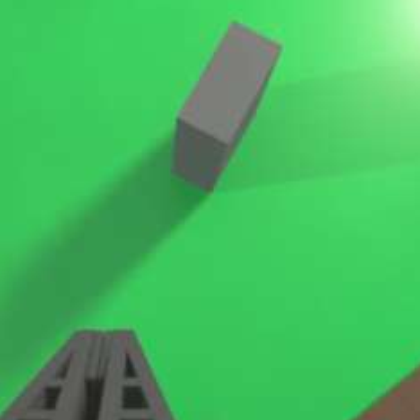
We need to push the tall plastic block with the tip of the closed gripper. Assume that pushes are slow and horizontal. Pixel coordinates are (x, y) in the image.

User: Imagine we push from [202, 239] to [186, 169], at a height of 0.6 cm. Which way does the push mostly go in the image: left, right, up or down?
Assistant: up

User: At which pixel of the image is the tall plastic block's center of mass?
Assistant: [220, 116]

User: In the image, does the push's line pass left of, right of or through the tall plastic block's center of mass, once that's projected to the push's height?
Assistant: Left of it

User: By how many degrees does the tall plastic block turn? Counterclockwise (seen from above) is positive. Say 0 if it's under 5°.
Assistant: -13
